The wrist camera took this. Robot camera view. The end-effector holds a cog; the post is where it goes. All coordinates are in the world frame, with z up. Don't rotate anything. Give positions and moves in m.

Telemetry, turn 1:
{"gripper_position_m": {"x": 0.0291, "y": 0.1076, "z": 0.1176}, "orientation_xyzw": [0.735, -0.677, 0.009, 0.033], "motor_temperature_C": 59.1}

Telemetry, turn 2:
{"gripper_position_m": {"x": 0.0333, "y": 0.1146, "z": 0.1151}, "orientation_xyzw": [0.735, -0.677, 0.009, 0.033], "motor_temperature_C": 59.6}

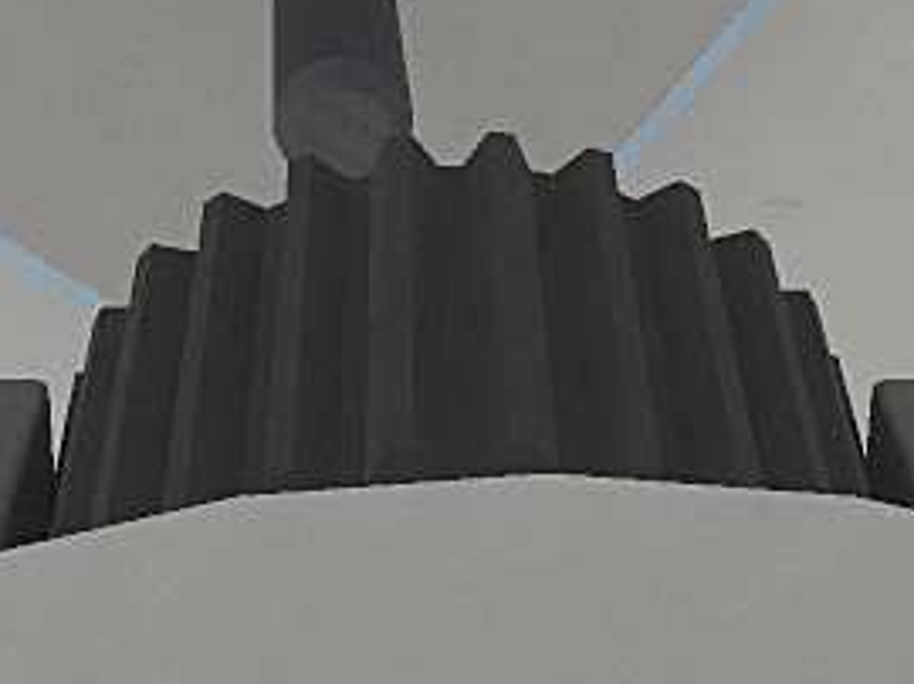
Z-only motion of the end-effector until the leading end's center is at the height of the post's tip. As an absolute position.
{"x": 0.0333, "y": 0.1146, "z": 0.0711}
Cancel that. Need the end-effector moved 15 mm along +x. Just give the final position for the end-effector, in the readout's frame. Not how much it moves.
{"x": 0.0483, "y": 0.1146, "z": 0.1151}
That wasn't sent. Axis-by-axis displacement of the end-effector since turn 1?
{"x": 0.0042, "y": 0.0070, "z": -0.0025}
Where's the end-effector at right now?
{"x": 0.0333, "y": 0.1146, "z": 0.1151}
